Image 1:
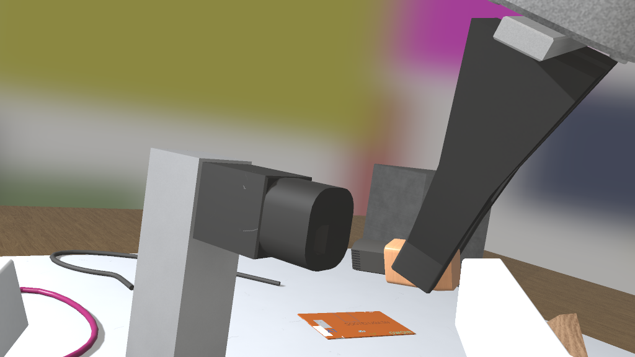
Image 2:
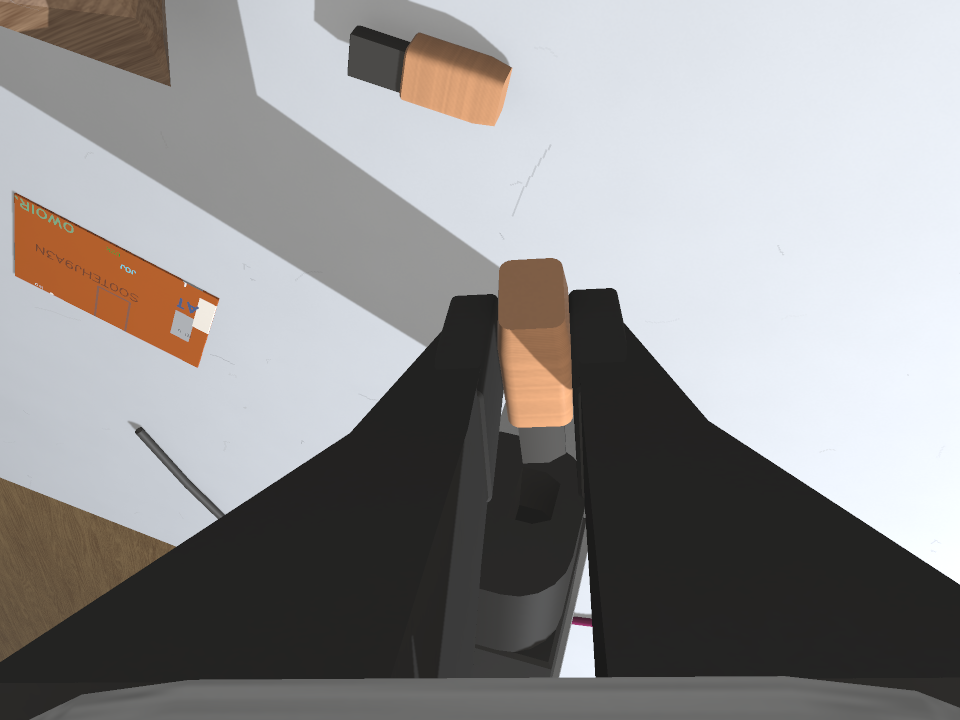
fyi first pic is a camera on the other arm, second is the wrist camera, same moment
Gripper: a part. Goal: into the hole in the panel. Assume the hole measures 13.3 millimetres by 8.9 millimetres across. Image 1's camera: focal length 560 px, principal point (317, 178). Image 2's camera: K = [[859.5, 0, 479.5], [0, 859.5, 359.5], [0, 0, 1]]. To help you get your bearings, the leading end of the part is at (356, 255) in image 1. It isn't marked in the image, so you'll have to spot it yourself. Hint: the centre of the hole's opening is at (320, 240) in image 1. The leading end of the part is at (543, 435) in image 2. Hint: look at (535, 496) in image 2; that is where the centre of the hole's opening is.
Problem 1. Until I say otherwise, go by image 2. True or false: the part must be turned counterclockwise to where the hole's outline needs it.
False
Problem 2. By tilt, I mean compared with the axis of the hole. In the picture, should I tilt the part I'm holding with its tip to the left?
Yes
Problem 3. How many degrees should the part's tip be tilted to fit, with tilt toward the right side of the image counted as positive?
-6°
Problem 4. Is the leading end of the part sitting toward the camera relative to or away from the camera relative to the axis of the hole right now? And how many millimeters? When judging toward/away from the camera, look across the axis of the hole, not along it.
2.1 mm away
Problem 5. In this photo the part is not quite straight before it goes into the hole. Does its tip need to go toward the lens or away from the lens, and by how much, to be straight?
Toward the lens, 6°
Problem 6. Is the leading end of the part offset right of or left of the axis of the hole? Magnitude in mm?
0.3 mm right
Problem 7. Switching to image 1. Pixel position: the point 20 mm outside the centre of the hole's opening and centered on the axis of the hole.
(358, 250)
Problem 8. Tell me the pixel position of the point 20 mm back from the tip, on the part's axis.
(399, 261)
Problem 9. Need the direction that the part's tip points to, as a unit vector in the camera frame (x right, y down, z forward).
[-0.85, -0.05, 0.53]
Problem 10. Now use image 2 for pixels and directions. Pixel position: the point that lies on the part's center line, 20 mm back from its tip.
(538, 377)
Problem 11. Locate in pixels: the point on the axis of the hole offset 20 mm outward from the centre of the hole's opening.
(541, 441)
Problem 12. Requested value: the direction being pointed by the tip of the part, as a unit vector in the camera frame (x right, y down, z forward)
[0.11, 0.59, 0.80]
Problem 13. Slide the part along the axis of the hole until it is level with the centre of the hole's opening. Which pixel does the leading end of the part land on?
(537, 488)
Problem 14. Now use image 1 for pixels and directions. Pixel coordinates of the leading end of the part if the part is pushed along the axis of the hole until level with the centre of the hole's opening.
(320, 244)
